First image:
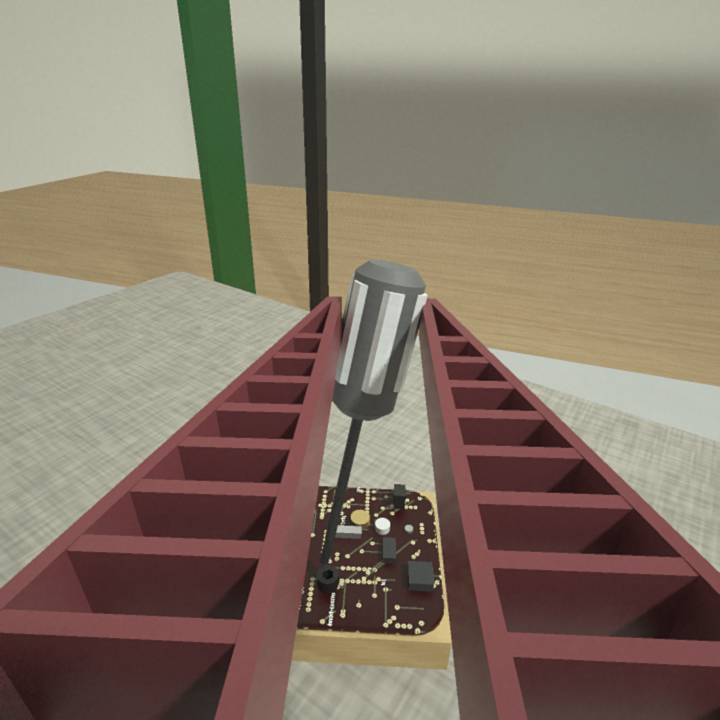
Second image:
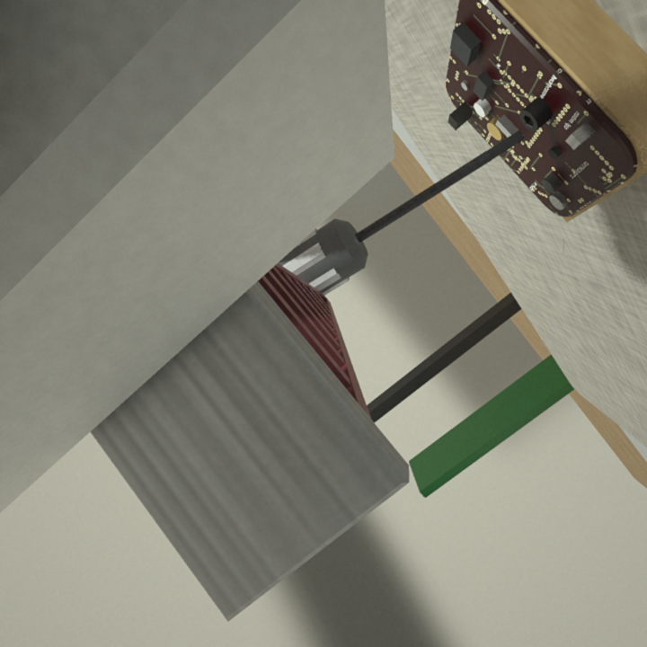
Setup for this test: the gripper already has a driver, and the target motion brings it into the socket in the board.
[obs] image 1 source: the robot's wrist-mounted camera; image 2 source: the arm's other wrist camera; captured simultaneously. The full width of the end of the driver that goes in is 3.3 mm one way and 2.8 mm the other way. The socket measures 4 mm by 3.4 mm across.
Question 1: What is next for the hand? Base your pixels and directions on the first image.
Swing the driver's rear end 12 degrees left and 9 degrees toward the camera, pivoting on its tip. Move the driver 1.1 mm right and 2.6 mm toward the camera. Then guide it straight in.
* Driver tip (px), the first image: (324, 561)
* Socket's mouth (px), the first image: (327, 574)
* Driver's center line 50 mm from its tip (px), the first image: (355, 427)
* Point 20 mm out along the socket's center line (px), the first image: (326, 531)
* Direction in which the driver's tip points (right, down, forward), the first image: [-0.21, 0.92, 0.33]
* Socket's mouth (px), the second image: (528, 121)
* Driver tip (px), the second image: (521, 135)
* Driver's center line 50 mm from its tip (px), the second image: (373, 228)
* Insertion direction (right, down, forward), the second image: [0.76, -0.63, -0.14]
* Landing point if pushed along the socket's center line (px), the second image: (529, 128)
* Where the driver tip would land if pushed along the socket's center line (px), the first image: (324, 567)
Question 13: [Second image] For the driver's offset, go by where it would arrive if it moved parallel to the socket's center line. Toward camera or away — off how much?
2.2 mm away from the camera.
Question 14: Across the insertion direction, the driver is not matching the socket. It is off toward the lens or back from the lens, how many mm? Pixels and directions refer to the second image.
Back from the lens, 2.2 mm.
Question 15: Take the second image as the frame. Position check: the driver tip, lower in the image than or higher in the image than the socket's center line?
Lower
